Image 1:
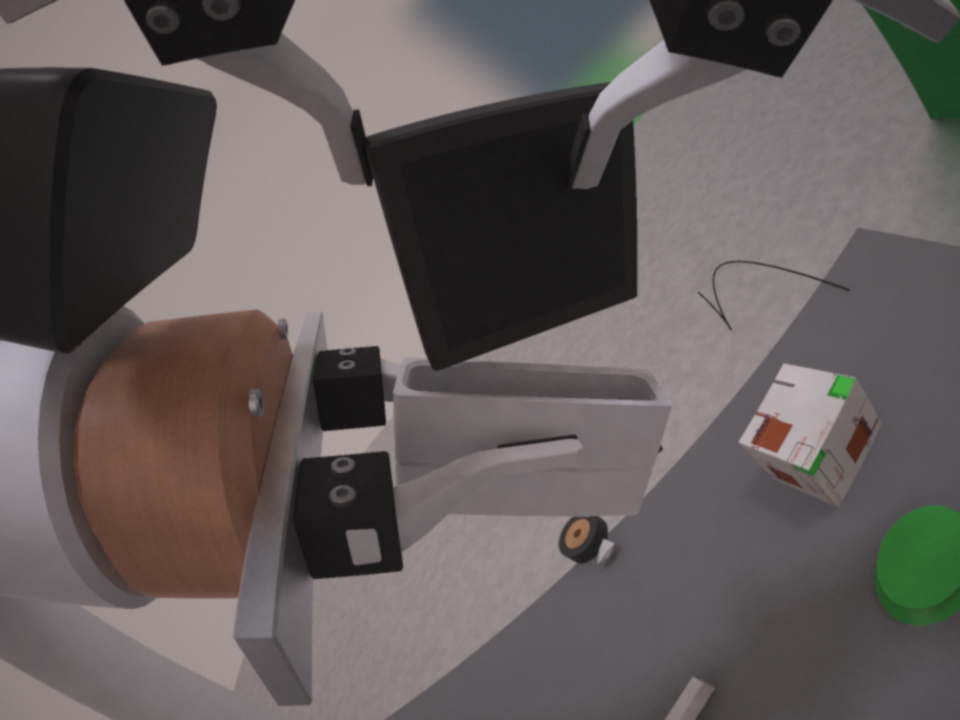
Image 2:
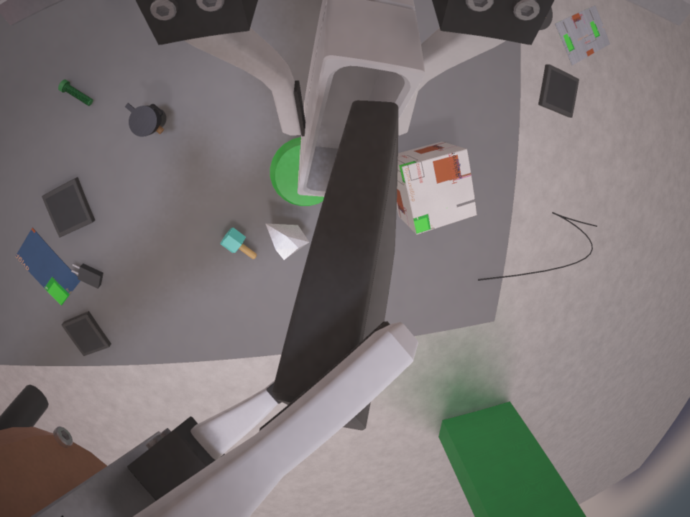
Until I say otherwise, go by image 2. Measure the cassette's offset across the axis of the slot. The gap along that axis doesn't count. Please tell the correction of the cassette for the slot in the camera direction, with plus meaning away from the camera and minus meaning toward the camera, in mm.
-2.0 mm

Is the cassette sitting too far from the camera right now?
Yes

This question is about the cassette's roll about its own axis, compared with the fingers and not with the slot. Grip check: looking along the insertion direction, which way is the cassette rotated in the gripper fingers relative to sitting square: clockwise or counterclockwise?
Counterclockwise

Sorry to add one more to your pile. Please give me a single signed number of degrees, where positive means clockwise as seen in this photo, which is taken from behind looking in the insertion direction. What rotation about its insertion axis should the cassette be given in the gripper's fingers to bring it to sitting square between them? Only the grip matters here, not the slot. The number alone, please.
20

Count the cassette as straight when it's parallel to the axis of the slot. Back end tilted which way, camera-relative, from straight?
Toward the camera.

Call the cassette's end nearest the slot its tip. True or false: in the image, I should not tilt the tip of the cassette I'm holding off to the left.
False

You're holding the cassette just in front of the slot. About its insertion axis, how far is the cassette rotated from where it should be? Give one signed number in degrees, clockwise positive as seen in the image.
-18°

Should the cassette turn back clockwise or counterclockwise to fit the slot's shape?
clockwise

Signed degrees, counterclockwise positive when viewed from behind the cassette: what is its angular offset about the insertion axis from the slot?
+18

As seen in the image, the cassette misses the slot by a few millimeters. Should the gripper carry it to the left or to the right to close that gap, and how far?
To the left, 8.2 mm

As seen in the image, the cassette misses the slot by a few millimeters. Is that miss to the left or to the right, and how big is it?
To the right, 8.2 mm

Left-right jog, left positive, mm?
8.2 mm
